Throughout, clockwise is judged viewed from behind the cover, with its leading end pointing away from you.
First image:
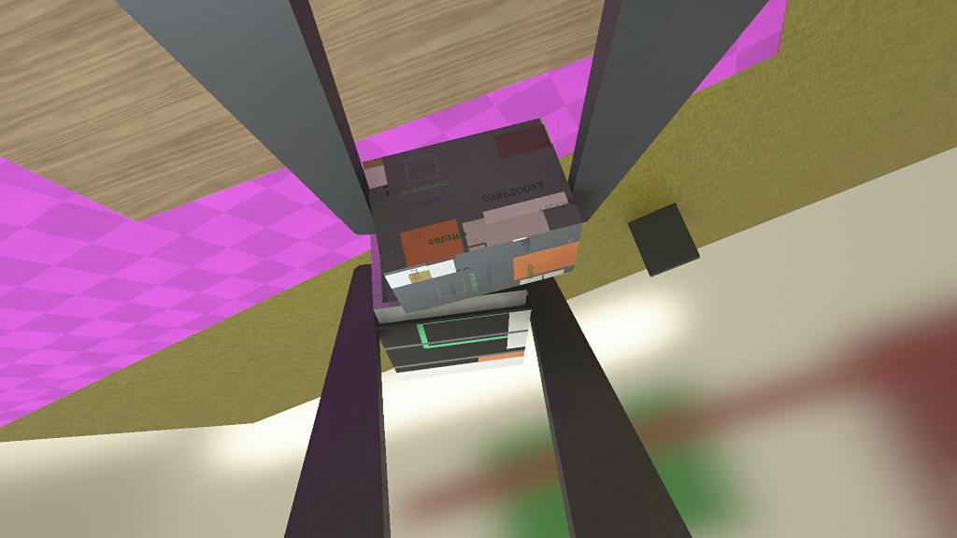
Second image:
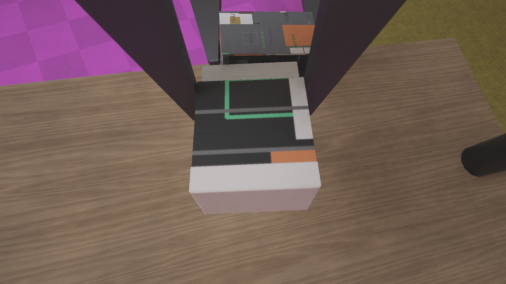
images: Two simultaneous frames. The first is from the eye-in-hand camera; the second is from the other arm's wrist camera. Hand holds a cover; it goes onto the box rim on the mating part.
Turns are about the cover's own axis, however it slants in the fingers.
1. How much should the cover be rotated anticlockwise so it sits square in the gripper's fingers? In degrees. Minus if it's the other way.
-11
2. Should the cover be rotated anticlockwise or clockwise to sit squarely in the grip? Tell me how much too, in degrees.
clockwise, 11°
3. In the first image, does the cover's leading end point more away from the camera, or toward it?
away
